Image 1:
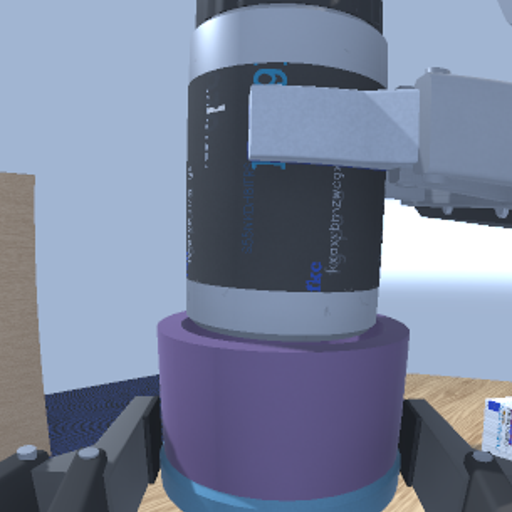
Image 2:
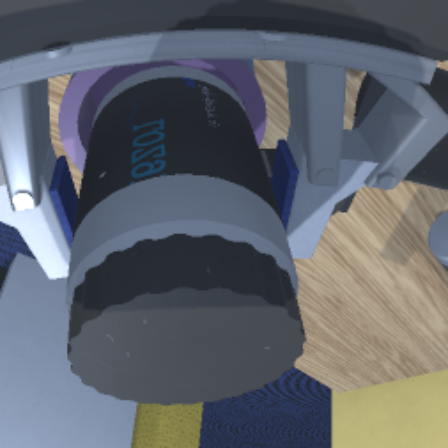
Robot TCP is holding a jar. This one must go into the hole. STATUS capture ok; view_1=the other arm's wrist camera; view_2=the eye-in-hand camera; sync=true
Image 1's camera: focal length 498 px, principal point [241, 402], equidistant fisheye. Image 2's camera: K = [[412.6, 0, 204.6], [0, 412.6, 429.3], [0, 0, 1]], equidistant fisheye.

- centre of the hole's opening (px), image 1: [283, 321]
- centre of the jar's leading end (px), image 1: [281, 319]
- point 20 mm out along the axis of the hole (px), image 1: [284, 249]
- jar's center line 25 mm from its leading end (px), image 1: [284, 227]
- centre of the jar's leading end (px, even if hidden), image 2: [170, 129]
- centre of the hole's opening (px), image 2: [162, 126]
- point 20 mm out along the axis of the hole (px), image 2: [162, 159]
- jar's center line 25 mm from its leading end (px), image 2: [173, 170]
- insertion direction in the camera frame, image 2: [-0.06, -0.96, 0.29]
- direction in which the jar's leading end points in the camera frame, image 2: [-0.09, -0.95, 0.31]
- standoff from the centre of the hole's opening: 1 mm
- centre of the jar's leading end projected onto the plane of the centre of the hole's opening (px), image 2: [170, 128]
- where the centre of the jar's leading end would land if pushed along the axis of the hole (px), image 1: [281, 323]
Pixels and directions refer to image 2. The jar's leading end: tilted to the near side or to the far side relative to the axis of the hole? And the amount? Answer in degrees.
far side, 1.5 degrees
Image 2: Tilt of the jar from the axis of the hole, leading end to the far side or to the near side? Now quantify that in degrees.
far side, 1.5 degrees
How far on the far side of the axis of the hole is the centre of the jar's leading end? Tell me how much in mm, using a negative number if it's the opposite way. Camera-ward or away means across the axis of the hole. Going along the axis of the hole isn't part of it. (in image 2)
1
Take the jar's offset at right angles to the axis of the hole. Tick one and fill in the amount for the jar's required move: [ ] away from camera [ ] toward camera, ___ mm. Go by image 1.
Away from camera, 3 mm
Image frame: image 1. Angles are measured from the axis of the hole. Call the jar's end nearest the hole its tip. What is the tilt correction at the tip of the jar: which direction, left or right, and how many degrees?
Right, 1.6°
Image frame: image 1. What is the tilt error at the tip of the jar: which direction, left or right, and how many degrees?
Left, 1.6°
